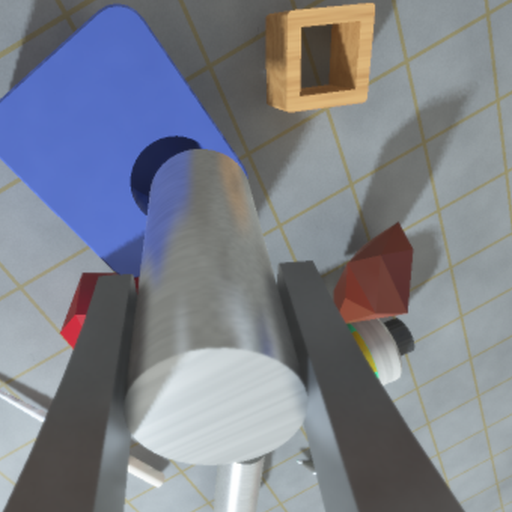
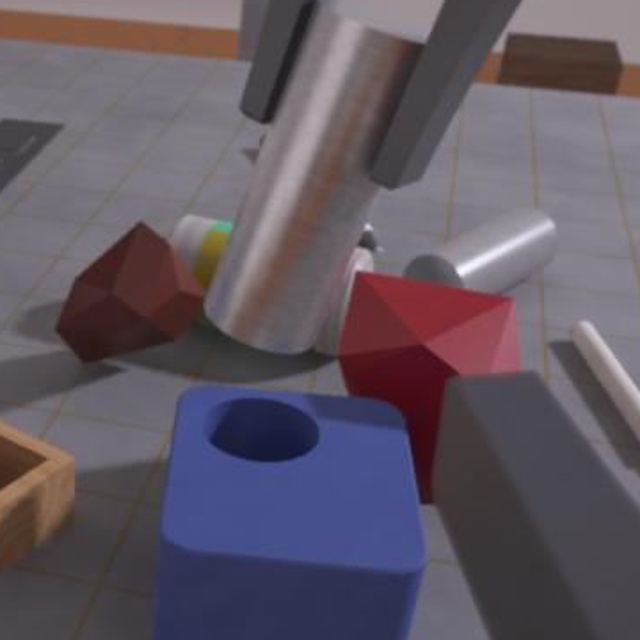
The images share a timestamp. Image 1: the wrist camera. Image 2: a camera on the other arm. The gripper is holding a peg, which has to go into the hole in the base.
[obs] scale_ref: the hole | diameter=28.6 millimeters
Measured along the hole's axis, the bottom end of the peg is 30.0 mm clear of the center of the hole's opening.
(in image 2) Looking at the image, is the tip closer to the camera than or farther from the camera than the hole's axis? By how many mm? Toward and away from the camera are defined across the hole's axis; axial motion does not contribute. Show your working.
Image 2: tip at (259, 321), hole at (260, 428)
Image 1: tip at (200, 197), hole at (175, 182)
Let g be the gap along the axis, d the offset away from image 2's camera, and s the offset to the right in image 2
s ≈ -3.1 mm
In image 2 it looks 23.9 mm out along the axis: 0.84 g + 0.54 d = 23.9
In image 1 it looks 7.0 mm out along the axis: 0.31 g + 0.95 d + 0.02 s = 7.0
Solving: g = 30.0 mm, d = -2.3 mm
Final answer: Closer, 2.3 mm

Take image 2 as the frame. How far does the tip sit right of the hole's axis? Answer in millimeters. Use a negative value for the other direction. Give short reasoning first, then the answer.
Tip at (259, 321), hole at (260, 428)
Gap along the axis ≈ 30.0 mm
Pushed straight in, it lands at (246, 432)
Its miss has a component of 12.8 px left
Scale that way ≈ 4.2 px/mm
Offset = 12.8 / 4.2 = 3.0 mm
Final answer: -3.0

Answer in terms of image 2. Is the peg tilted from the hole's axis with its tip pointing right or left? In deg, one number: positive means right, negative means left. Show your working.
Tip at (259, 321)
50 mm back along its center line: (345, 108)
If it were straight, that would be at (283, 97)
The difference has a component of 63.6 px right
At about 5.09 px/mm, that's 63.6 / 5.09 = 12.5 mm
Its rear end leans asin(12.5 / 50) = 14° that way, so its tip points left
Final answer: -14

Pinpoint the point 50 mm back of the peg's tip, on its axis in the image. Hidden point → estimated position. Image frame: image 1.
(209, 328)

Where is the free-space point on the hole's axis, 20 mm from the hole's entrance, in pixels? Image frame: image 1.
(188, 200)

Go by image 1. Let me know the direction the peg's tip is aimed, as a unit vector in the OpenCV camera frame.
[-0.03, -0.60, 0.80]

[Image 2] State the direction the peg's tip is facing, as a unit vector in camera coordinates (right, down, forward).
[-0.26, 0.79, 0.56]

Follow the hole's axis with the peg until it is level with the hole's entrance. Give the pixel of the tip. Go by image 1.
(178, 170)

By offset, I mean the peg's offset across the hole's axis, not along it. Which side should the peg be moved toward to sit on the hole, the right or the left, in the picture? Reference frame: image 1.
left

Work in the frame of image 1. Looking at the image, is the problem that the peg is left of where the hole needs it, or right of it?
It's right of it.

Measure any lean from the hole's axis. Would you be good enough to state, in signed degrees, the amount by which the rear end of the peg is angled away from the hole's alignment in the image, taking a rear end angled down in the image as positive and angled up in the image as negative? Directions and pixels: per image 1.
+9°

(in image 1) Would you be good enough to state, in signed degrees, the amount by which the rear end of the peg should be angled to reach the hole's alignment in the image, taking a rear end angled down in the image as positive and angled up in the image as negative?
-9°
